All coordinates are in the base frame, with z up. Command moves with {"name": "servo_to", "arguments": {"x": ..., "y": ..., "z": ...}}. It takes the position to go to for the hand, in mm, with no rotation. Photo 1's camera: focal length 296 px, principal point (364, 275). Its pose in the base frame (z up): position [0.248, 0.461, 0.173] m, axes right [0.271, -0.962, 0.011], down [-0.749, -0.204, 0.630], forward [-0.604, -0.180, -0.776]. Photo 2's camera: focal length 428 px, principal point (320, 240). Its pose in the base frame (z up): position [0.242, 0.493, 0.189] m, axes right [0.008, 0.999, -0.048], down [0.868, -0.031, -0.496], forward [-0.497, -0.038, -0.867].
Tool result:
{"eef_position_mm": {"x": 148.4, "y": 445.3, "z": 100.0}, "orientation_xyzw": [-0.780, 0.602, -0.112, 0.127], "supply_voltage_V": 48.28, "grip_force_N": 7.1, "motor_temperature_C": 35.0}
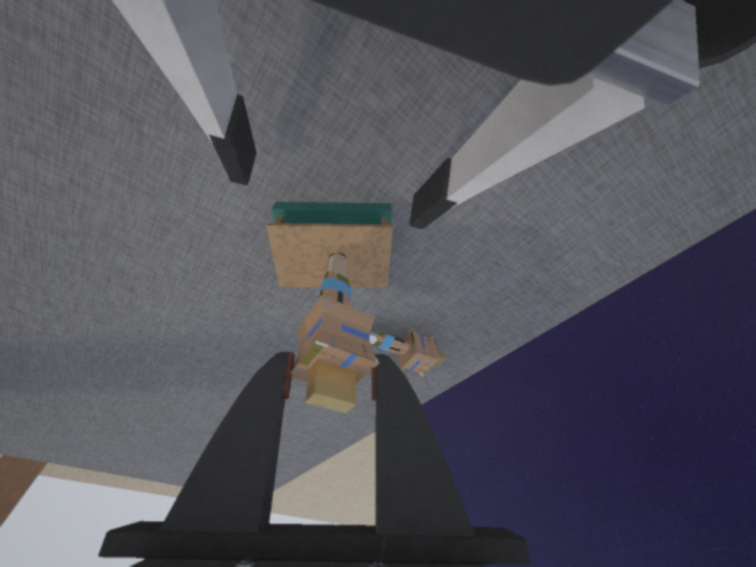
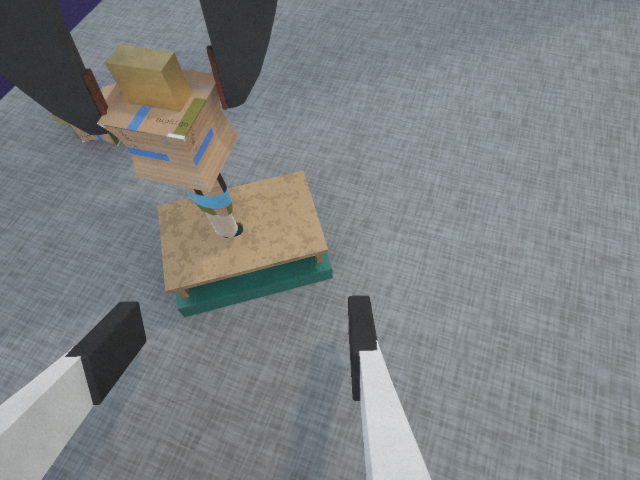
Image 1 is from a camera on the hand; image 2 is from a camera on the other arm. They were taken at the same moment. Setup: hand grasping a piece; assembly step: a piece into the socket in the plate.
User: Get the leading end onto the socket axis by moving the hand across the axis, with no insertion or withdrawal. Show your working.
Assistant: Now at {"x": 148.4, "y": 445.3, "z": 100.0}
Move by {"x": -4.6, "y": -0.1, "z": 0.0}
x: 148.4 - 4.6 = 143.8
y: 445.3 - 0.1 = 445.2
z: 100.0 + 0.0 = 100.0
Answer: {"name": "servo_to", "arguments": {"x": 143.8, "y": 445.2, "z": 100.0}}
